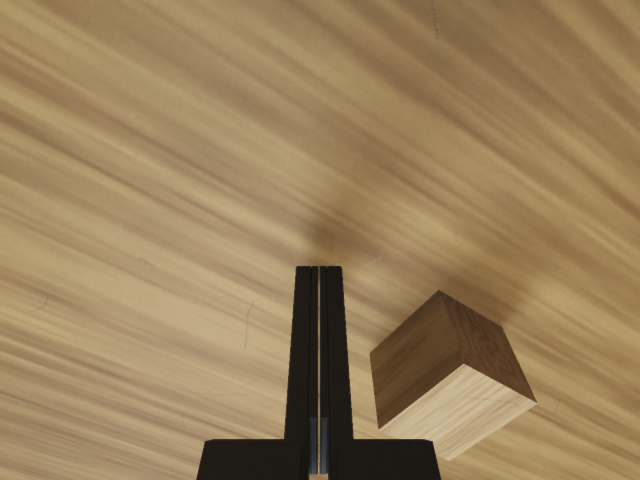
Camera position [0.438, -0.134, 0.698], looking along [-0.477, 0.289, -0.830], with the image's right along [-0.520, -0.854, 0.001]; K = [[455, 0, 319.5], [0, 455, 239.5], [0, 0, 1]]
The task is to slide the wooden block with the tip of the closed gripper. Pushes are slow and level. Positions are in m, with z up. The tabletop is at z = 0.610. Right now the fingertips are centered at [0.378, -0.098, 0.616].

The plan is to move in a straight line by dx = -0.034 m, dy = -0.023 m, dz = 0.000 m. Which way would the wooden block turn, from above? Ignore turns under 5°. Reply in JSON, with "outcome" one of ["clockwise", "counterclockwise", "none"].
{"outcome": "clockwise"}

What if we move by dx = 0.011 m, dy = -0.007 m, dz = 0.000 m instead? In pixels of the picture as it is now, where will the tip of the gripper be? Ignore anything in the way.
[318, 245]

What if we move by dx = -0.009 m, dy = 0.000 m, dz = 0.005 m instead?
[339, 331]
